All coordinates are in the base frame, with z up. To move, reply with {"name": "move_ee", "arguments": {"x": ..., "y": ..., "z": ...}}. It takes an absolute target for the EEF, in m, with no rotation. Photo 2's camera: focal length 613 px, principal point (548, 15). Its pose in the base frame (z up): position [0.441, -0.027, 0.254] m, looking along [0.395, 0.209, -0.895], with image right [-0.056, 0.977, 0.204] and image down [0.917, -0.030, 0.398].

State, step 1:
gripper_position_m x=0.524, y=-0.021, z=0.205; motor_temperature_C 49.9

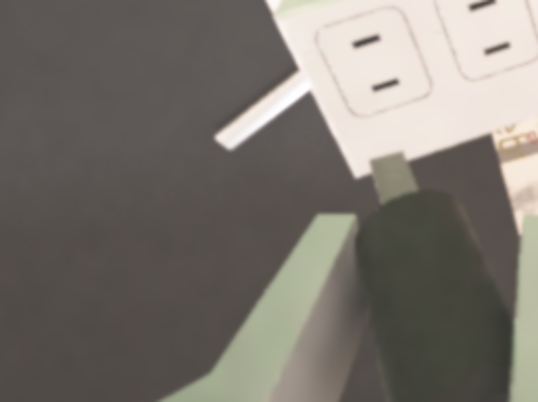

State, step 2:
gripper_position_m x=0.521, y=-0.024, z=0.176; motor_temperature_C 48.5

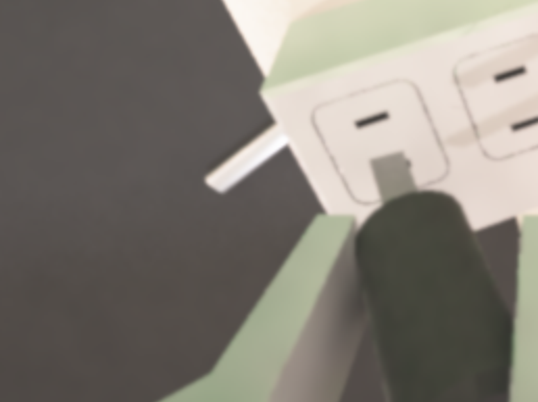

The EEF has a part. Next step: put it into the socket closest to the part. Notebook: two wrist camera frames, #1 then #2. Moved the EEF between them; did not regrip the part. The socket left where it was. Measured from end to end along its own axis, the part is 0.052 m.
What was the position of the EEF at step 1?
x=0.524, y=-0.021, z=0.205
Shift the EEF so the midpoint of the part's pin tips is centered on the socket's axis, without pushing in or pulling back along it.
{"name": "move_ee", "arguments": {"x": 0.518, "y": -0.025, "z": 0.176}}
